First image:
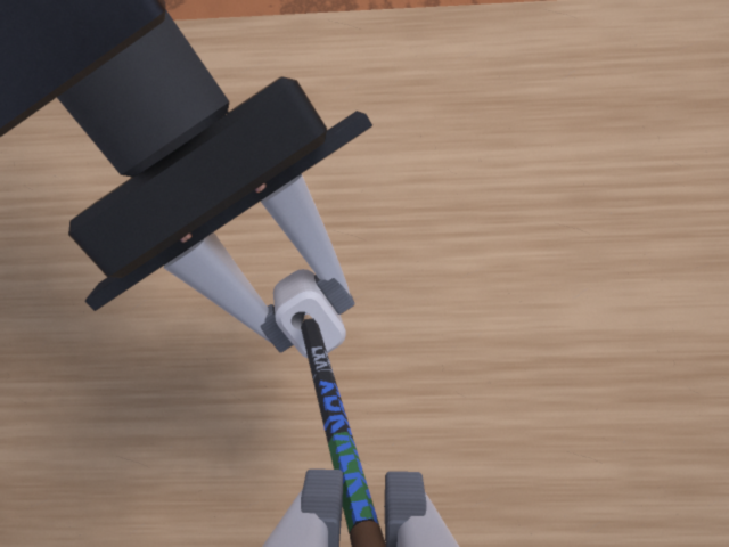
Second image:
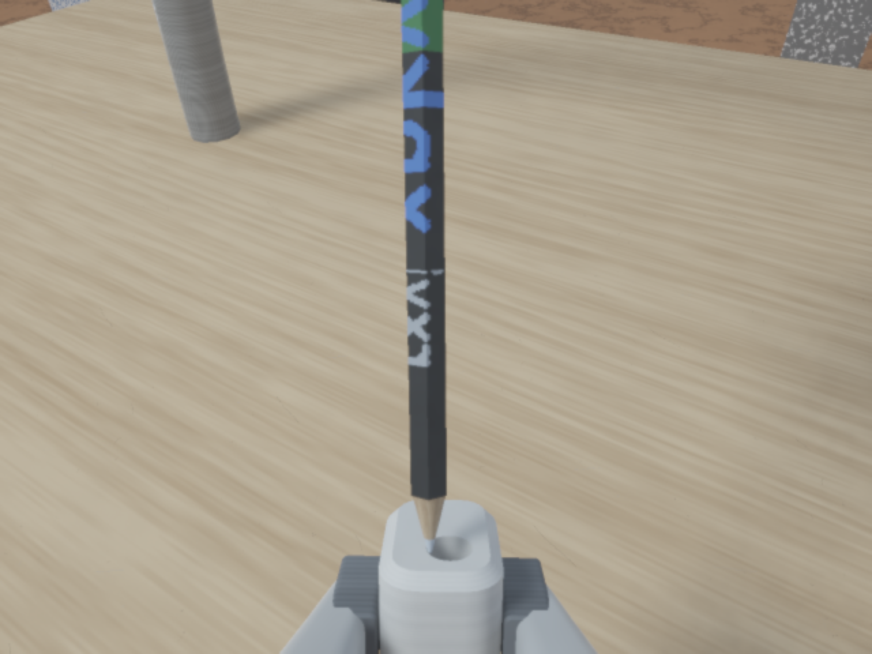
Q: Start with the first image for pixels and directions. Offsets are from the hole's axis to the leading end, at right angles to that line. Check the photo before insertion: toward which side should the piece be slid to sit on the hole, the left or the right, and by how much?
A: The left, 2.6 mm
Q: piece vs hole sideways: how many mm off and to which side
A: 2.6 mm, right
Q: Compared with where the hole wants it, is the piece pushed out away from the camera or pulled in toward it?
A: Pulled in
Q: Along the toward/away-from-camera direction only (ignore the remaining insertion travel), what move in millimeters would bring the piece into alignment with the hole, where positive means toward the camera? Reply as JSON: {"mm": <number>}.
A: {"mm": -2.9}
